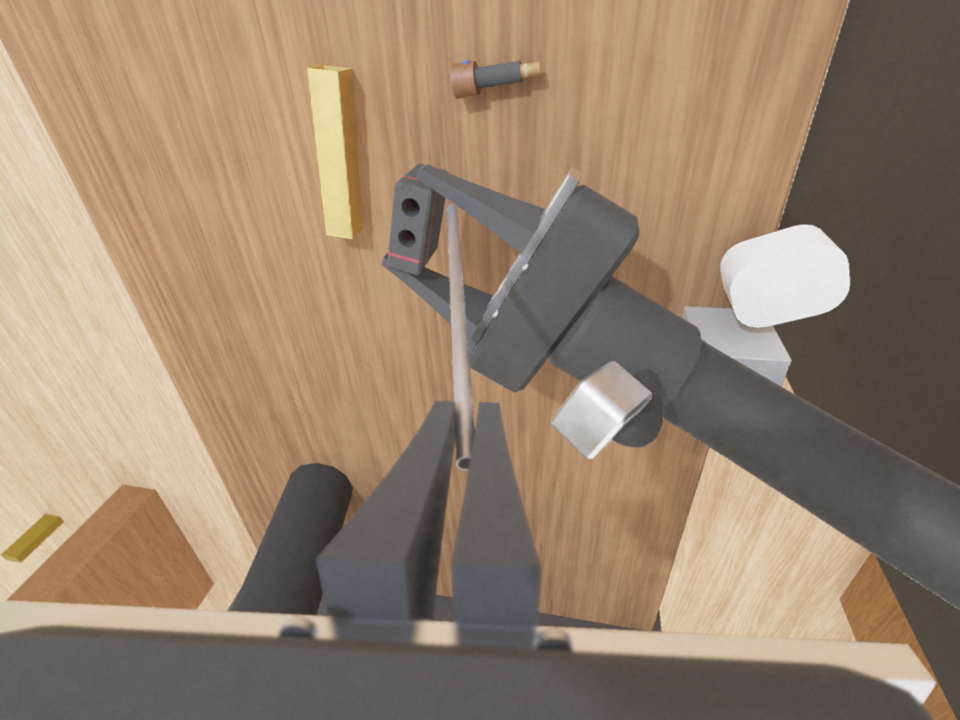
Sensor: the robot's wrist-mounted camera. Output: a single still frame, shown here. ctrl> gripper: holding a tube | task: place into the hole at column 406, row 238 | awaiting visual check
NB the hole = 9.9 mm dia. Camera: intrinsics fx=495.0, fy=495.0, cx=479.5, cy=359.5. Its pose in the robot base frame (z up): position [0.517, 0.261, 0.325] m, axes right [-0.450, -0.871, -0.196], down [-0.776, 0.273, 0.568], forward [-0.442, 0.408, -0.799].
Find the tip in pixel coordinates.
[452, 208]

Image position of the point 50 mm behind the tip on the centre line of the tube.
[454, 253]

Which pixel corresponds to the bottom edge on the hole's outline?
[407, 247]

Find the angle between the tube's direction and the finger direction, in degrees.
14°

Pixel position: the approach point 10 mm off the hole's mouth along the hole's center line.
[400, 245]

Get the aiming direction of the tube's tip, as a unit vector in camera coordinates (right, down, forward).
[-0.07, -0.62, 0.78]

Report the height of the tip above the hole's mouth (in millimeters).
0.8 mm

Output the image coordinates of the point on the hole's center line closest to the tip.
[406, 239]

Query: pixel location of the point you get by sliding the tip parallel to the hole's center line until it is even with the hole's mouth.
[452, 208]

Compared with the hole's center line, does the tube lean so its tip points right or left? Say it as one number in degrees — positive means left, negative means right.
15

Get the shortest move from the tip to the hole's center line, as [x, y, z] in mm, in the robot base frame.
[-4.1, 30.9, 0.0]

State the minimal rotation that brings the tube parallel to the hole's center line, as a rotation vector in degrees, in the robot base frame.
[-12, 9, 0]

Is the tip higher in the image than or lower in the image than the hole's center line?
Higher

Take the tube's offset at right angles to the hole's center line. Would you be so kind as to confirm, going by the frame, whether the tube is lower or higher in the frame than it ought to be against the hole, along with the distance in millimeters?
Higher, 17.8 mm

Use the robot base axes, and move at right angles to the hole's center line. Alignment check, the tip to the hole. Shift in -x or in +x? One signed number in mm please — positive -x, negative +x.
4.1

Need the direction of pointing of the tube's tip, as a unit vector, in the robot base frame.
[0.16, 0.21, -0.96]

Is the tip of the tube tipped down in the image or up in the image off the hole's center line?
Up

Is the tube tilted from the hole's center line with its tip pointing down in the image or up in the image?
Up

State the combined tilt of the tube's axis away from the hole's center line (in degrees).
15°
